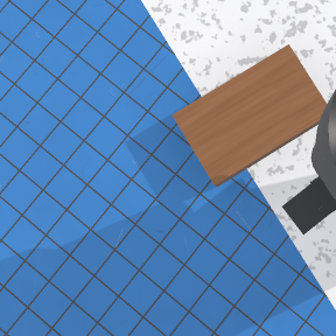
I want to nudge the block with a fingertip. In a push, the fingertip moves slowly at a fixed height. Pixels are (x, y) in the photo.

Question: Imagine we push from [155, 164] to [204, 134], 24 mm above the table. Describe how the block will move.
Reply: It slides along with almost no turn.
